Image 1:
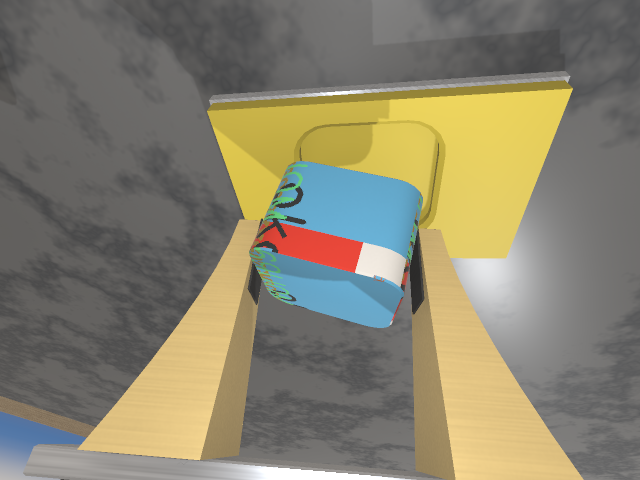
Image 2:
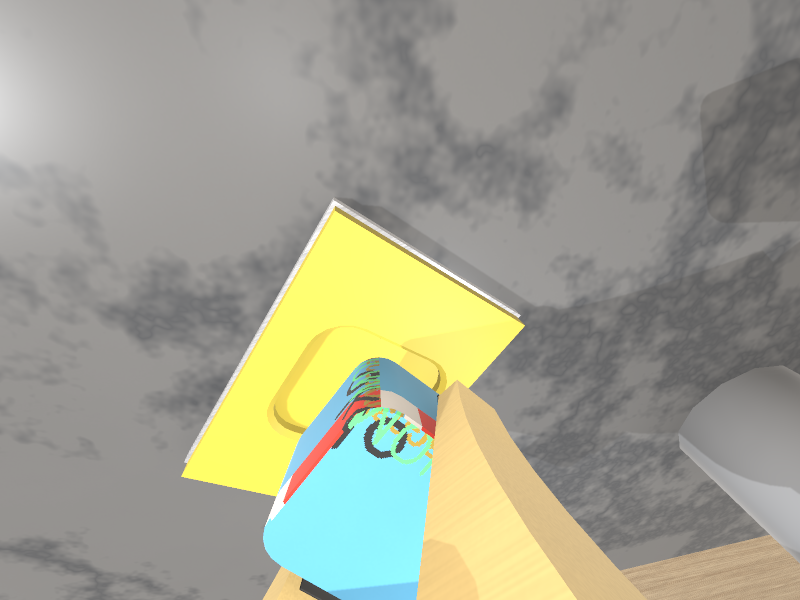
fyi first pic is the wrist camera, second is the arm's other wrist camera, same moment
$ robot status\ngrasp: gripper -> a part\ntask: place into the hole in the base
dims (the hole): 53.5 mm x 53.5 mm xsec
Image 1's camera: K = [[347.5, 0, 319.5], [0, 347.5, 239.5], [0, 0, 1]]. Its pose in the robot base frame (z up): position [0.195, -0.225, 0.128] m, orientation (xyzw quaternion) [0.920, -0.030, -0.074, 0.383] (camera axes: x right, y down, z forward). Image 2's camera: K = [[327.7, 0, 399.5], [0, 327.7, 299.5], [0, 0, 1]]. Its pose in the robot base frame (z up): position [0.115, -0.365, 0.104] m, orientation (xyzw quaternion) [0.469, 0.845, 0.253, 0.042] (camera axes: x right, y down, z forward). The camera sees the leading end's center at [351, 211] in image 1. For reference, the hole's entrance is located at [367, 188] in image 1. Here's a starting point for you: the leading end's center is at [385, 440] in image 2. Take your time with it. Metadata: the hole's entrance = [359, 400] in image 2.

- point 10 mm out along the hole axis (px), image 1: [367, 203]
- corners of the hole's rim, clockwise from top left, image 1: [293, 131], [444, 123], [428, 234], [312, 234]
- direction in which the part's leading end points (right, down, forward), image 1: [0.29, -0.84, 0.45]
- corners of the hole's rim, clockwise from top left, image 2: [331, 318], [454, 375], [380, 461], [260, 426]
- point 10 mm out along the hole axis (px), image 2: [361, 421]
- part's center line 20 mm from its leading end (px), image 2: [388, 484]
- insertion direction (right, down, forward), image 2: [-0.17, -0.47, 0.87]
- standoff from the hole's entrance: 21 mm
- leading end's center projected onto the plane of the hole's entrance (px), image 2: [378, 395]
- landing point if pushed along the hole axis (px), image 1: [353, 177]
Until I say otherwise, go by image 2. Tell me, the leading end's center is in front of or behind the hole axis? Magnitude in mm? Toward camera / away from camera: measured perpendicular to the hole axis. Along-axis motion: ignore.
in front, 1 mm
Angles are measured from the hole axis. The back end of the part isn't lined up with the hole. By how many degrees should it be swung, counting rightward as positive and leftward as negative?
+4°
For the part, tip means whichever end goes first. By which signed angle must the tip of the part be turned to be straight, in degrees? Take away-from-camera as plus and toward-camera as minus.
-19°
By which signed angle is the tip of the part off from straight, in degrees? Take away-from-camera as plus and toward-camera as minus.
+19°
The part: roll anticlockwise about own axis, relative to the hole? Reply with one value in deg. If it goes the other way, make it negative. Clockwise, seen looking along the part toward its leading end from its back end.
-6
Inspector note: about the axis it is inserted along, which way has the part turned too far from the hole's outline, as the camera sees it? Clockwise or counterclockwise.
clockwise
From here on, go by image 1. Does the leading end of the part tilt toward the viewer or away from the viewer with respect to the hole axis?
toward
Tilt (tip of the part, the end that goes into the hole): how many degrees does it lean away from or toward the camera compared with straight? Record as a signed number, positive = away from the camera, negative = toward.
-16°
